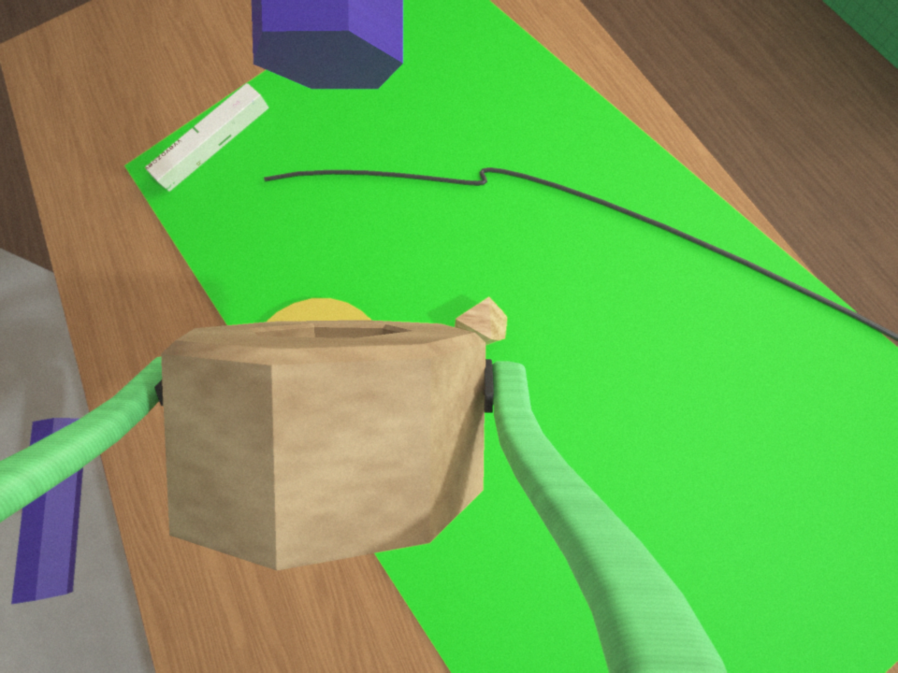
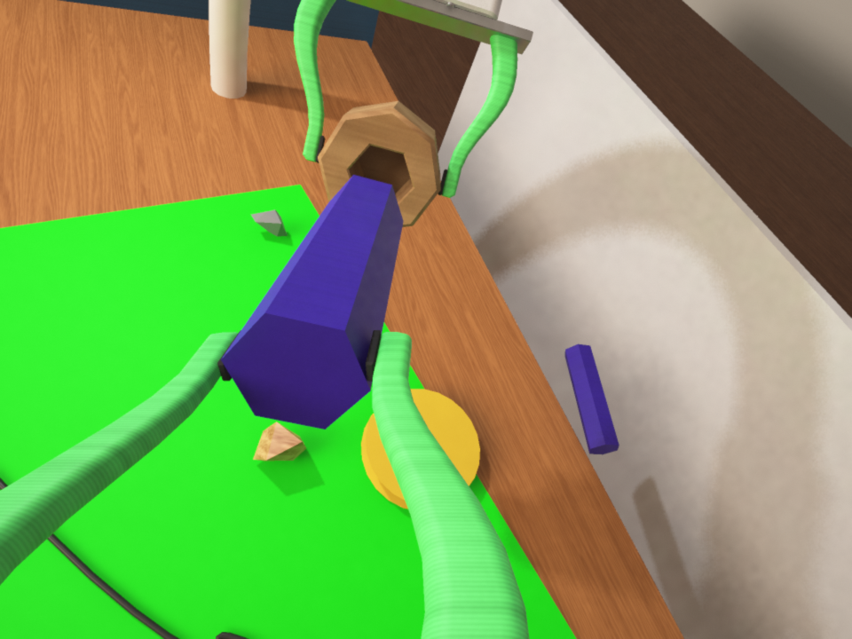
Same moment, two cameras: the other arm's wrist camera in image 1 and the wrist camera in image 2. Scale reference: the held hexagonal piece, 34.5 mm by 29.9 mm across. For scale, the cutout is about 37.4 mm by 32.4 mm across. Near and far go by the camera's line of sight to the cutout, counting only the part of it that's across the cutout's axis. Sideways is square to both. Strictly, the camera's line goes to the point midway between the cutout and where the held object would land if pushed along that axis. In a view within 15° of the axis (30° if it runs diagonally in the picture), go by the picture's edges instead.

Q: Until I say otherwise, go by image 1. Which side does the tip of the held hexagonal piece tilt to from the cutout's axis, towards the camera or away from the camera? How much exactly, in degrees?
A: 0 degrees
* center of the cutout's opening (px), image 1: (331, 329)
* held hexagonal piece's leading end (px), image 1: (327, 63)
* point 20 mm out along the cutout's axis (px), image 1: (330, 244)
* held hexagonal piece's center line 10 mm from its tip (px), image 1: (327, 17)
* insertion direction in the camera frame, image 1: [-0.01, 1.00, 0.10]
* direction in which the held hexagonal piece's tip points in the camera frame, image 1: [-0.01, 1.00, 0.10]
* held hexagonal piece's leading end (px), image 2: (366, 211)
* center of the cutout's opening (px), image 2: (380, 178)
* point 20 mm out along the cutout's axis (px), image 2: (376, 188)
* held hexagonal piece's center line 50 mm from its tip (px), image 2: (348, 254)
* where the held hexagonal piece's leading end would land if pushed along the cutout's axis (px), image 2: (380, 178)
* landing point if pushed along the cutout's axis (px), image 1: (331, 329)
